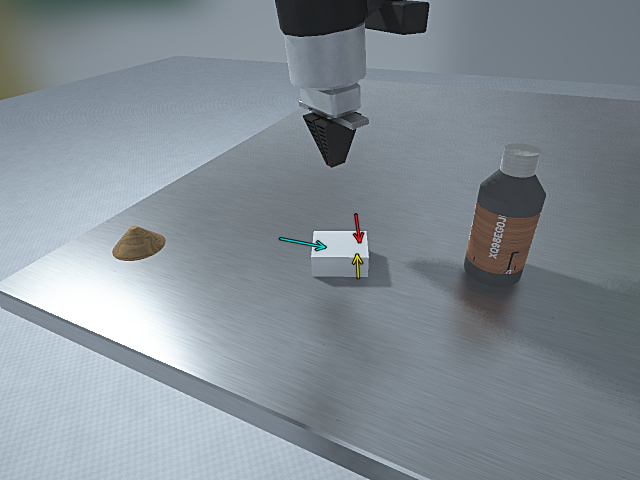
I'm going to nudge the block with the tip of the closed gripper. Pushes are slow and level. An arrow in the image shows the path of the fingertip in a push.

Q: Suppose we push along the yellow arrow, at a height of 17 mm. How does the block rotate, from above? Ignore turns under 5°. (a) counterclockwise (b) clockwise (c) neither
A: a

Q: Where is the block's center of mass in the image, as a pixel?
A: (339, 253)
